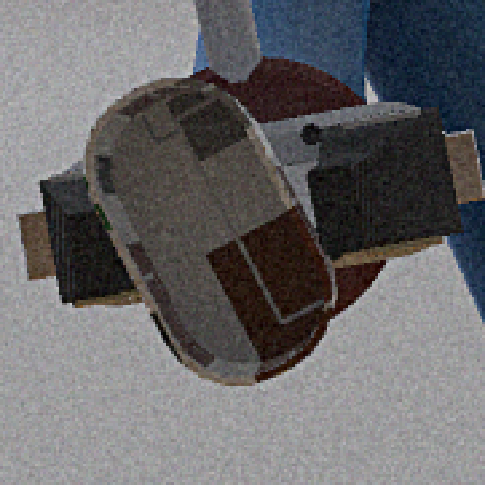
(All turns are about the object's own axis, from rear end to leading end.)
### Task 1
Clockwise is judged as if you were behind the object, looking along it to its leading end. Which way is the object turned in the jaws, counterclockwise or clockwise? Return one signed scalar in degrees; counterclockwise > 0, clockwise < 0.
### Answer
-17.4

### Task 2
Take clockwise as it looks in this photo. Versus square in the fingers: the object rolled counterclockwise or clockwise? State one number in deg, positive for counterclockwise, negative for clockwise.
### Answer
17.4

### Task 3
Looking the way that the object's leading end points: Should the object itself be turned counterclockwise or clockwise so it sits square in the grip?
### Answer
counterclockwise

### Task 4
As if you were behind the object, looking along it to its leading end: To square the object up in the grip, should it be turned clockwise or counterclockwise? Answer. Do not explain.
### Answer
counterclockwise
